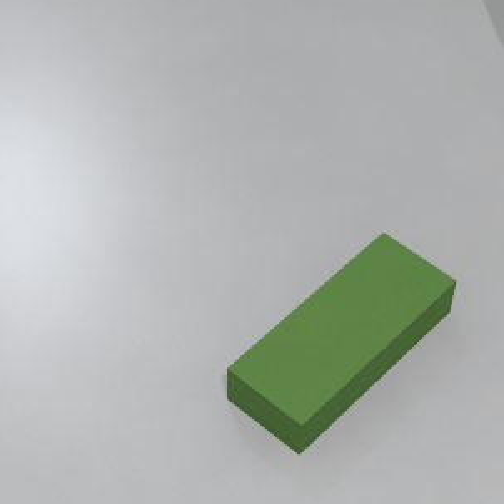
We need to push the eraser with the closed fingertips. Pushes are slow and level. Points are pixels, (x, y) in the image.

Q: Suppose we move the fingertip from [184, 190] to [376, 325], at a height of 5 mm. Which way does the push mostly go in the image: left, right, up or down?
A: right

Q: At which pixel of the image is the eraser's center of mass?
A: [343, 339]

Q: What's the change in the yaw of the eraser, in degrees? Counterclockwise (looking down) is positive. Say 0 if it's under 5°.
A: -37
